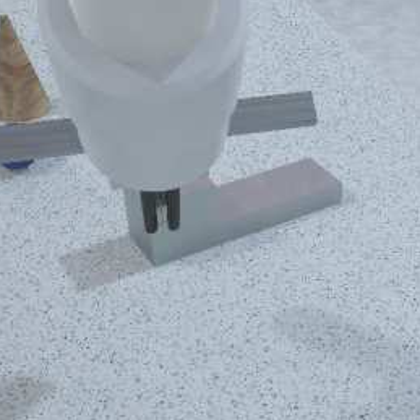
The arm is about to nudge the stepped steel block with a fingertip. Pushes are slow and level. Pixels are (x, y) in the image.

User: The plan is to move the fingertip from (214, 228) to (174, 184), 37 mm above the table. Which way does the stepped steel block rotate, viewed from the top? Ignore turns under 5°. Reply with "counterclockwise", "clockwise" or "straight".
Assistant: clockwise
